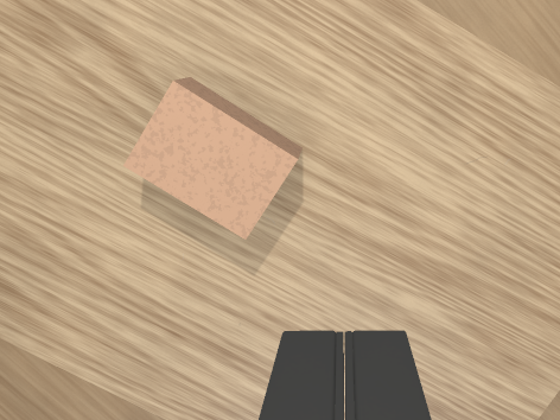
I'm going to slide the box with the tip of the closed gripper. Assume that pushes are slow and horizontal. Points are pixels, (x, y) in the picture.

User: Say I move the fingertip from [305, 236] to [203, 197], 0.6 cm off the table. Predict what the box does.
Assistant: It slides, and turns clockwise by about 45° (seen from above).
